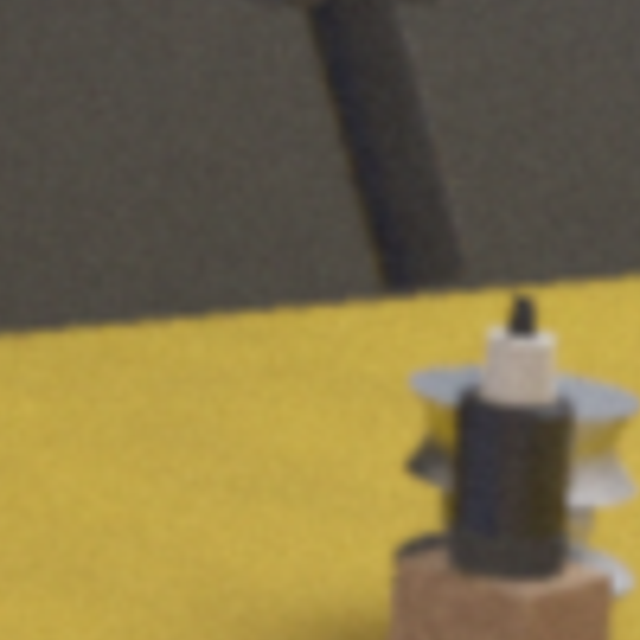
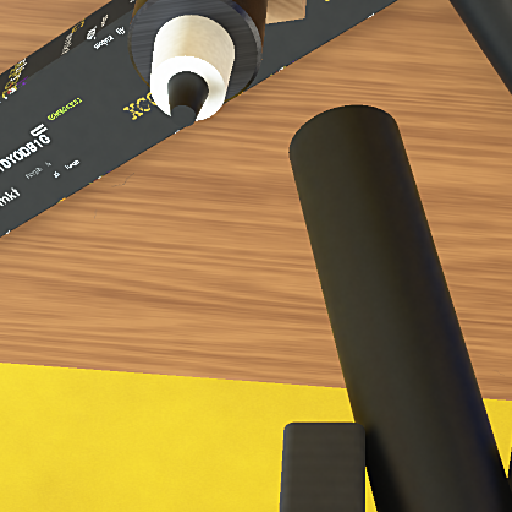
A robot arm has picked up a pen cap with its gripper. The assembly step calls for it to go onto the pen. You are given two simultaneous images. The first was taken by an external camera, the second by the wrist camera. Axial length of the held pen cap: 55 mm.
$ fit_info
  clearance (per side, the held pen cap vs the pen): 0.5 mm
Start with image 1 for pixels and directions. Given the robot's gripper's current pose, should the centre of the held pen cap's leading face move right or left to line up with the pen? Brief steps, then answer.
Leading end at (426, 279), pen at (524, 295)
Gap along the axis ≈ 3.5 mm
Pushed straight on, it lands at (425, 302)
Its miss has a component of 98.7 px left
Scale that way ≈ 6.71 px/mm
Offset = 98.7 / 6.71 = 14.7 mm
=> Right
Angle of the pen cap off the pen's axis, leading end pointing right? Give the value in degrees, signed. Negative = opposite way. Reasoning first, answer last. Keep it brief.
Leading end at (426, 279)
30 mm back along its center line: (373, 86)
If it were straight, that would be at (441, 81)
The difference has a component of 67.2 px left
At about 6.75 px/mm, that's 67.2 / 6.75 = 10.0 mm
Its tail end leans asin(10.0 / 30) = 19° that way, so its leading end points right
=> 19
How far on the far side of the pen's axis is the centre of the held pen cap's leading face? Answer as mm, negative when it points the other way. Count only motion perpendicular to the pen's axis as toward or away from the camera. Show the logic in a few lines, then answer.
Image 1: leading end at (426, 279), pen at (524, 295)
Image 2: leading end at (343, 142), pen at (183, 116)
Let g be the gap along the axis, d the offset away from image 1's camera, and s the offset to the right in image 1
s ≈ -14.7 mm
In image 1 it looks 0.9 mm out along the axis: 0.98 g + 0.18 d = 0.9
In image 2 it looks -0.8 mm out along the axis: 0.57 g + 0.68 d - 0.47 s = -0.8
Solving: g = 3.5 mm, d = -14.3 mm
=> -14.3
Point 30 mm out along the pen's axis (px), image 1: (538, 101)
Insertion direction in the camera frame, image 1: [-0.07, 1.00, 0.04]
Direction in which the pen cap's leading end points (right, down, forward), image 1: [0.26, 0.96, -0.03]
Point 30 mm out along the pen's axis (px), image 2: (155, 270)
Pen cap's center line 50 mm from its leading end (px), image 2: (443, 501)
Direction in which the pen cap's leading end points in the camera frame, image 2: [-0.21, -0.84, 0.50]
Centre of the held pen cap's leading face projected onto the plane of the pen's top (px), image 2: (344, 126)
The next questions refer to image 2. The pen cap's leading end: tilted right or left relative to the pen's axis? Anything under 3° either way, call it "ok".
Left
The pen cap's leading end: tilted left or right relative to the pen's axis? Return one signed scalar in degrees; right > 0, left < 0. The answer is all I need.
-14
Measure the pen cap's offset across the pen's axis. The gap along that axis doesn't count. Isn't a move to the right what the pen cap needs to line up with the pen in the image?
No
